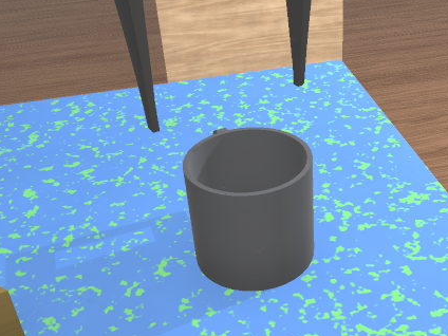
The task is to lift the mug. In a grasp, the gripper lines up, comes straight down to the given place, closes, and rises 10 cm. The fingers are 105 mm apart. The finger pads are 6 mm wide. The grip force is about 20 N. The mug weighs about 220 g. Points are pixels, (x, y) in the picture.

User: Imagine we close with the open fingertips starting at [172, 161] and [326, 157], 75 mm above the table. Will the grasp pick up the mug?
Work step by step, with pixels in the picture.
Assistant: Way in: clear.
The fingers overlap it by 4 mm from their tips.
Width at the pads: 85 mm
Once gripped, the pads press on it head-on.
Weight: about 220 g
Center of mass: [249, 210], 12 mm horizontally from the middle of where it's gripped
The pads can hold that.
Answer: Yes.
